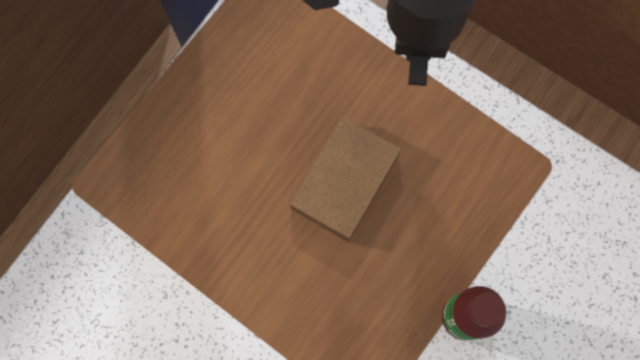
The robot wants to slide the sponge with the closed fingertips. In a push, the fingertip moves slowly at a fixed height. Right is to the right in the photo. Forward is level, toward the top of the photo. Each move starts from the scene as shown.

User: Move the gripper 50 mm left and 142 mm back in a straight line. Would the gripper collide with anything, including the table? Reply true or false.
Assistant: false

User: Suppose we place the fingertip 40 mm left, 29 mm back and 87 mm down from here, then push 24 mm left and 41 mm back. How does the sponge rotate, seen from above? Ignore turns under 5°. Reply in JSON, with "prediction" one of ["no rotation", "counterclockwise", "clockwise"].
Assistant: {"prediction": "counterclockwise"}

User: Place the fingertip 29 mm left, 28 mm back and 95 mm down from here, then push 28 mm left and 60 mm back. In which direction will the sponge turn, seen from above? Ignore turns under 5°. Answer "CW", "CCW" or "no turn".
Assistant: no turn

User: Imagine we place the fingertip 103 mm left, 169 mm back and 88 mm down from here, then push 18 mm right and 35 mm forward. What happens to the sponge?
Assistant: It slides along with almost no turn.

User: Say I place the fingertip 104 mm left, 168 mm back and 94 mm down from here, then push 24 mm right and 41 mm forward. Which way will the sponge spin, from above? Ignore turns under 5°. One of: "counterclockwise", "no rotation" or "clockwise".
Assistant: no rotation

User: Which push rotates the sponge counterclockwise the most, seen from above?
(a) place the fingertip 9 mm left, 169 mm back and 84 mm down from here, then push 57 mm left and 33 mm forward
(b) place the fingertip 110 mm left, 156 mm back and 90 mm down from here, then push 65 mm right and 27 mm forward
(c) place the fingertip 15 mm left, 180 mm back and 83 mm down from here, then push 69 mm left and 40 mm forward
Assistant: (b)

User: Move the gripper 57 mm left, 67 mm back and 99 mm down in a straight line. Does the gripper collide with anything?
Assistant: Yes

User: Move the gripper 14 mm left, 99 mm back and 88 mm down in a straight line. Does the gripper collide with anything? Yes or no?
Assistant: Yes

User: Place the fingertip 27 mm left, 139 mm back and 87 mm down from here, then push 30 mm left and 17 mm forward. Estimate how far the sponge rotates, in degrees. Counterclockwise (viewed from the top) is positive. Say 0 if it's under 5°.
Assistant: -12

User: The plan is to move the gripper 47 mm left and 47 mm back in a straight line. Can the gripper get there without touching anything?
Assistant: Yes.
